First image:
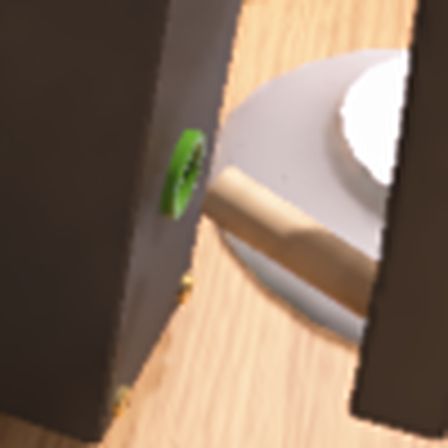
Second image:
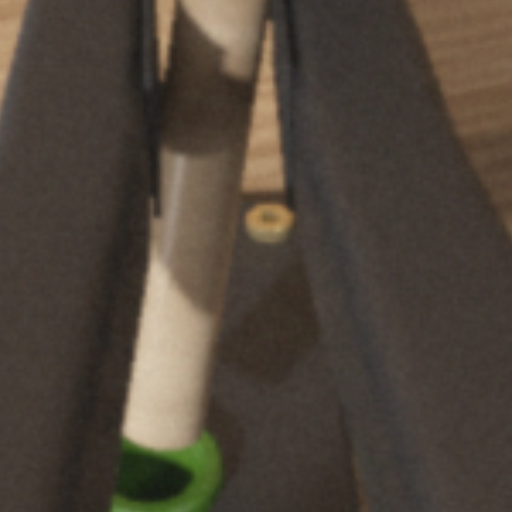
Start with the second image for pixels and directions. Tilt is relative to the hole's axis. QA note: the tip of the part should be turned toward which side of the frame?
Right

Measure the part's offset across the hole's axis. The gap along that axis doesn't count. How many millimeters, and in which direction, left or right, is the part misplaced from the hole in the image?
1.1 mm, right

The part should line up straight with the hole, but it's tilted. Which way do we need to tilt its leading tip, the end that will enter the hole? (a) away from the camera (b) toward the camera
a

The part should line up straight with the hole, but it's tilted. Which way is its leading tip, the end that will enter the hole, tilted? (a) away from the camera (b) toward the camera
b
